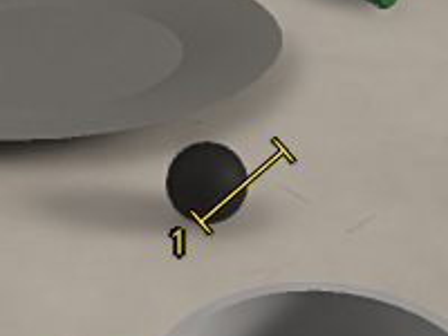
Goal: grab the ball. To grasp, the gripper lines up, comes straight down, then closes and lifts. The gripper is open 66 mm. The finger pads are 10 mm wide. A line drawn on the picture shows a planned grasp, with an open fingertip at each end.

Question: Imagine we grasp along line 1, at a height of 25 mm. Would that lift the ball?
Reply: No
